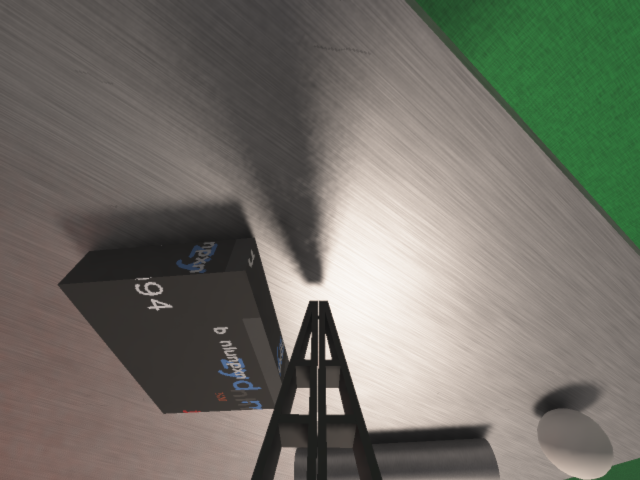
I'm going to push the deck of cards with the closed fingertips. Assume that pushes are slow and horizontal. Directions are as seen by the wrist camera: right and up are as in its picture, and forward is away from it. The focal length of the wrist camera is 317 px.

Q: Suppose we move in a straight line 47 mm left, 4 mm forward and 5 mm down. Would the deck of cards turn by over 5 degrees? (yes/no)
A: yes

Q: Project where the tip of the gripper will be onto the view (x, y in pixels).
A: (211, 318)

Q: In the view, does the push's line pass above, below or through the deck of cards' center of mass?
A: Above it

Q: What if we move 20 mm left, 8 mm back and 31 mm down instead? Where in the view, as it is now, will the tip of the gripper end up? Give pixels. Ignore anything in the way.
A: (268, 390)

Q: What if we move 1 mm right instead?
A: (321, 308)

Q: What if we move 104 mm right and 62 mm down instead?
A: (561, 454)

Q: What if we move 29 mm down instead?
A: (318, 377)

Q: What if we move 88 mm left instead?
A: (111, 308)
